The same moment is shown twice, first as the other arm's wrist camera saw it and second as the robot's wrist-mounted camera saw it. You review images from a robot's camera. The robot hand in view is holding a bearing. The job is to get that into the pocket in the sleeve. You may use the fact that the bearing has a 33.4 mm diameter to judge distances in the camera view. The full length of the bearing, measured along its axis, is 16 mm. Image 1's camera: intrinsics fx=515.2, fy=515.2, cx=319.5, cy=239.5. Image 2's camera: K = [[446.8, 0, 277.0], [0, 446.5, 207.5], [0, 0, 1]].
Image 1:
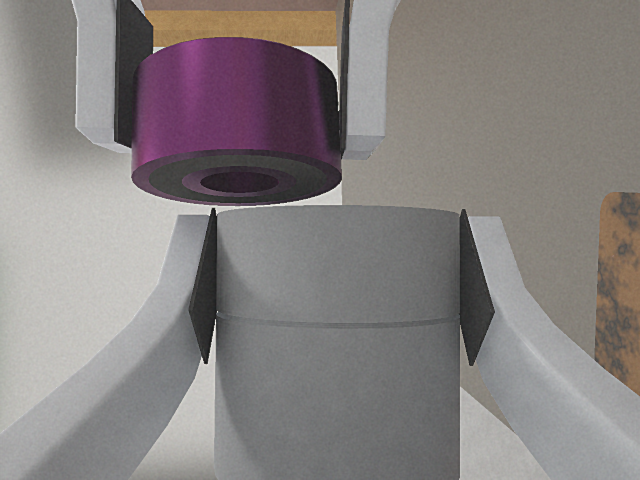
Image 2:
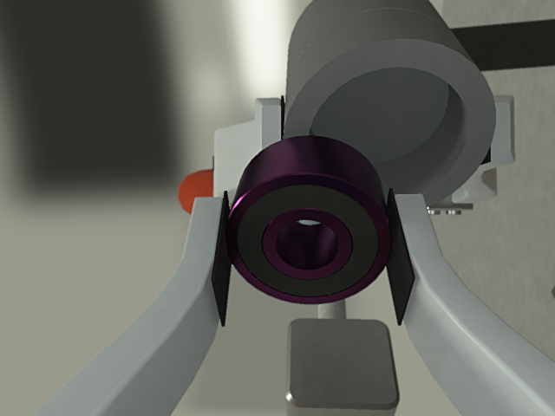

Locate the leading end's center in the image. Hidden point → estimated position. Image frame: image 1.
(240, 183)
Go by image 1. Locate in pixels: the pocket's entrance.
(337, 216)
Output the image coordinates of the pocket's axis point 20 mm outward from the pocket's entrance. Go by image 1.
(338, 111)
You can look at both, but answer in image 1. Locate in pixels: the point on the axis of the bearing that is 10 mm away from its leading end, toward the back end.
(238, 124)
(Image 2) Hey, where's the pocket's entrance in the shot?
(386, 142)
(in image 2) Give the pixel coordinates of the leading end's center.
(309, 202)
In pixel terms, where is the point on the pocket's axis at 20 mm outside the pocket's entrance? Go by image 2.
(402, 201)
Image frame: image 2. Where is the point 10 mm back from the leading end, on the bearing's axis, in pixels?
(307, 228)
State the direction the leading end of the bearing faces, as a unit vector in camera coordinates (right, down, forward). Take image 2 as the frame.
[0.09, -0.55, 0.83]
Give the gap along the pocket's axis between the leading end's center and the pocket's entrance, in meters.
0.004
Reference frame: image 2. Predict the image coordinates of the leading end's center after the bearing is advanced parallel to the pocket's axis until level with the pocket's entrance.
(309, 190)
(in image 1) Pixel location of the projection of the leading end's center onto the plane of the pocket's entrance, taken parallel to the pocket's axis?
(239, 209)
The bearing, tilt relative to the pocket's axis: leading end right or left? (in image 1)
Right
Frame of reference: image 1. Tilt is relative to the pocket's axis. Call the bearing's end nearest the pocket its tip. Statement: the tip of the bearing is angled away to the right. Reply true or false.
true
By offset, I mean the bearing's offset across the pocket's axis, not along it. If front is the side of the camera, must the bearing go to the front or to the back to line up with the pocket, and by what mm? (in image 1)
To the back, 12 mm.
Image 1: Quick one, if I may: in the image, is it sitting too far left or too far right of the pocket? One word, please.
left
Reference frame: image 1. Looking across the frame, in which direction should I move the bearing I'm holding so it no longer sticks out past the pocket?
To the right.
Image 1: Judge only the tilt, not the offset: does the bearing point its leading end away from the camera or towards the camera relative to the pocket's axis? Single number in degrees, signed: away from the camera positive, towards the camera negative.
-7.4
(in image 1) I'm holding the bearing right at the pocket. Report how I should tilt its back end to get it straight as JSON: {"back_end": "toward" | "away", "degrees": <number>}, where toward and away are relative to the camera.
{"back_end": "toward", "degrees": 7.4}
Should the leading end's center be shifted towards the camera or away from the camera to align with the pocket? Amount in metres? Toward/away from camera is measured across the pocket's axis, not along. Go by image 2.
0.010 m towards
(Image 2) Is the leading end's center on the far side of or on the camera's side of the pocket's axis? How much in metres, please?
0.010 m to the far side
